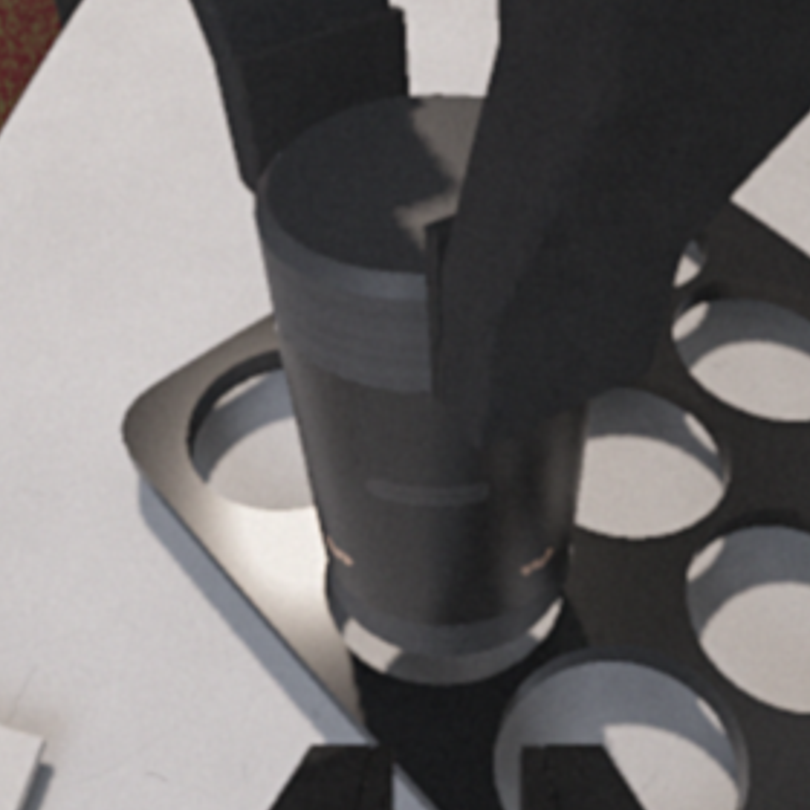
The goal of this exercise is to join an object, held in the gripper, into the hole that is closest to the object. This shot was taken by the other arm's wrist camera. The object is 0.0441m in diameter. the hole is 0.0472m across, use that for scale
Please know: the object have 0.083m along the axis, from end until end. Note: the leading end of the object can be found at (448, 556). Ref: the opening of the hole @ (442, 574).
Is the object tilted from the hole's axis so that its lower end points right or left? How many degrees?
1 degree right
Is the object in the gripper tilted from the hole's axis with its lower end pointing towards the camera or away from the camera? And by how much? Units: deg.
3 degrees towards
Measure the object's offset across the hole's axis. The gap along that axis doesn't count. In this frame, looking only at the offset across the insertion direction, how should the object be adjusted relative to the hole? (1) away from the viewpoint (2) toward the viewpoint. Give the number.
1
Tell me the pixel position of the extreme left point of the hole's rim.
(322, 576)
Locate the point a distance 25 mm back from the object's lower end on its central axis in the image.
(445, 469)
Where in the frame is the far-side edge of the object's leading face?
(448, 472)
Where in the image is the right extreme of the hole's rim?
(562, 574)
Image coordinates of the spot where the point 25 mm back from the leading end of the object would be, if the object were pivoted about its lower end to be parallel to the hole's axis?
(449, 475)
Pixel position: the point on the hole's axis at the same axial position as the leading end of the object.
(441, 537)
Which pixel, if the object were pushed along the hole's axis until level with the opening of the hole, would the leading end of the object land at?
(448, 593)
